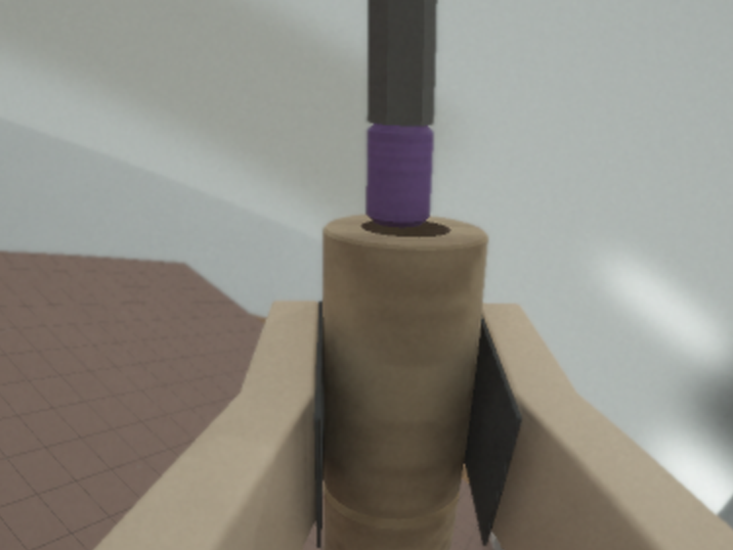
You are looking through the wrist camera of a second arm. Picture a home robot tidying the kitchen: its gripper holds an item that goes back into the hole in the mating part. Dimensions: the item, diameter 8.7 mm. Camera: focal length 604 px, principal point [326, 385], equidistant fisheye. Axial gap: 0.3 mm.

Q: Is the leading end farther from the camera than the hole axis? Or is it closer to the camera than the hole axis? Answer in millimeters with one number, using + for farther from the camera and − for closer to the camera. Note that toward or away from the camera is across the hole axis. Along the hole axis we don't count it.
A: +2.4
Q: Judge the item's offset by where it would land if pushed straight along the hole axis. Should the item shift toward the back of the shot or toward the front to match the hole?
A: Toward the front
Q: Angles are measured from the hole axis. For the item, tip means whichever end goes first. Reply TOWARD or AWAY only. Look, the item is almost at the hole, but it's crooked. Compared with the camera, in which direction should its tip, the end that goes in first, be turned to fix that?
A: TOWARD
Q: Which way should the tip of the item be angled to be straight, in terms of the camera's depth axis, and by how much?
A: Toward the camera, 3°
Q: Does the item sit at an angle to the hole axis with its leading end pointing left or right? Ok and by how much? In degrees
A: 0°
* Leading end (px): [397, 221]
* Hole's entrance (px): [405, 227]
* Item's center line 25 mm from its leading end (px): [402, 34]
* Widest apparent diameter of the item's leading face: 50 px
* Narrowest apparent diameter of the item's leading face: 12 px
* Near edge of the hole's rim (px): [405, 237]
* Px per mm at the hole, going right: 7.6
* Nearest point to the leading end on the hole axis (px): [406, 224]
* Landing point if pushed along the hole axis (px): [397, 223]
